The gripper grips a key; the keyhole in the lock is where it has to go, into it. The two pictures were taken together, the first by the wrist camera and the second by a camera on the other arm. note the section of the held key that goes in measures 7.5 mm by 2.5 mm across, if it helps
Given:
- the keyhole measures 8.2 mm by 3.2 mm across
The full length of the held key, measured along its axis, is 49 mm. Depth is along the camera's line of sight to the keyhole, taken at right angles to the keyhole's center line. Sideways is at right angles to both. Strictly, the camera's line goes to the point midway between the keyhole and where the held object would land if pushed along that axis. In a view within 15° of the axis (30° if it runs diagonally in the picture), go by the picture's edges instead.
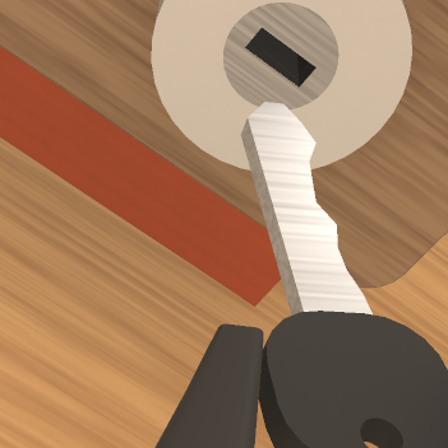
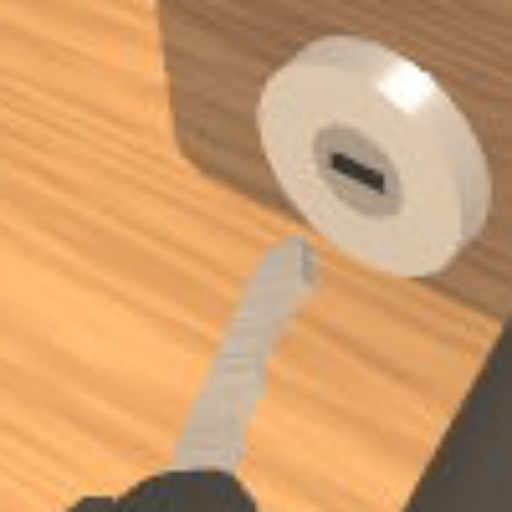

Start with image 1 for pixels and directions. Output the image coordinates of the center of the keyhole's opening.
(280, 57)

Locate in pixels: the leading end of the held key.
(270, 111)

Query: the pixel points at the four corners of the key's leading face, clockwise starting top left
(264, 101), (283, 103), (276, 120), (257, 118)

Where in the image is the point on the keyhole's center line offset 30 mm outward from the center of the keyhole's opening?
(283, 174)

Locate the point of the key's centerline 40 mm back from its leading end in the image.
(359, 399)

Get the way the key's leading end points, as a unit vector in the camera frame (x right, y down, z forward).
[-0.15, -0.75, 0.65]

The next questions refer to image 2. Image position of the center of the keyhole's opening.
(357, 171)

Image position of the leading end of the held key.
(298, 243)

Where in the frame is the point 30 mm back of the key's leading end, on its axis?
(201, 471)

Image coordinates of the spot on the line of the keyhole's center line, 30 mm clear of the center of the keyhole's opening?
(182, 335)

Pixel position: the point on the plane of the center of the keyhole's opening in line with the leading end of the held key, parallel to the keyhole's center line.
(359, 185)

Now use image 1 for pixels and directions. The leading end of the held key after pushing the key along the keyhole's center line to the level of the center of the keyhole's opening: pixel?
(270, 71)

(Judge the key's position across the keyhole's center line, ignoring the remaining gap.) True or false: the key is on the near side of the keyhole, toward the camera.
False

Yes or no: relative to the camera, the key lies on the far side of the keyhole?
Yes

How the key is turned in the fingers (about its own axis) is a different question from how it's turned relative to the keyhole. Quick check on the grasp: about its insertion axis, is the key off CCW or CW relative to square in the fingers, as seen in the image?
CW

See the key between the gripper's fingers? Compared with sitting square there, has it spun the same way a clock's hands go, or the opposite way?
It has spun the same way as a clock's hands, by 13°.

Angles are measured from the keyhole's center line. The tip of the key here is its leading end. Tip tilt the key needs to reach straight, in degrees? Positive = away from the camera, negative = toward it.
+18°

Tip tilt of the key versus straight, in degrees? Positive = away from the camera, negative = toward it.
-18°

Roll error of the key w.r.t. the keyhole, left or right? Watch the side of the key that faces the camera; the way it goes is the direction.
left

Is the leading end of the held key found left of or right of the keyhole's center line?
left

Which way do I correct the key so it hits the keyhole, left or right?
right

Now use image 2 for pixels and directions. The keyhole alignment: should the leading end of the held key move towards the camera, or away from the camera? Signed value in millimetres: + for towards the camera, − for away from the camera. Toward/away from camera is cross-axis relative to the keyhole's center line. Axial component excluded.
+1.6

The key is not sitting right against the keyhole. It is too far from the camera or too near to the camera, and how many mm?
Too far from the camera, by 1.6 mm.

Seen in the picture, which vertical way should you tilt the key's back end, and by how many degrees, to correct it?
Up, 20°
